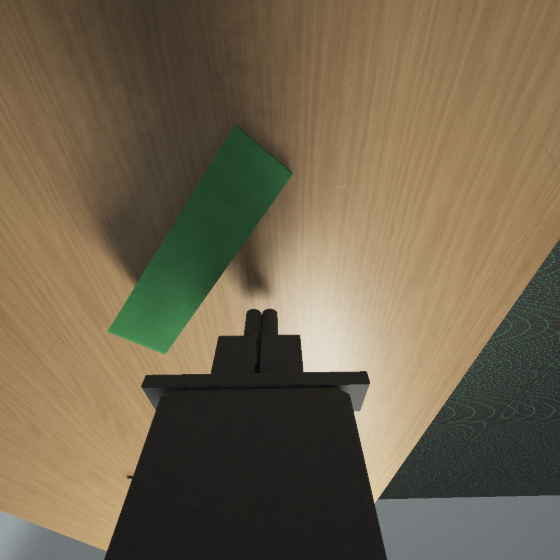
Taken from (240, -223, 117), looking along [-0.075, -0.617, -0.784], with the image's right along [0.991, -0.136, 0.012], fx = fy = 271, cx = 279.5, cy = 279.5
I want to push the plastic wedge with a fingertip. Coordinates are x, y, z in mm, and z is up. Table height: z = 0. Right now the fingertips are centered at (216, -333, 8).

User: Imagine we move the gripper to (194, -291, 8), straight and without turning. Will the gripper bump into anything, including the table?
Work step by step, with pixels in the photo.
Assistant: Path of the gripper's tip: (262, 314) to (201, 259)
Height above the table: 8 mm to 8 mm
After 21 mm, a finger hits the plastic wedge at (200, 303).
Answer: Yes.

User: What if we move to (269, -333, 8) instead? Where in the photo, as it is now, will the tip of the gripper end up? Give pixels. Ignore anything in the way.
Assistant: (354, 304)
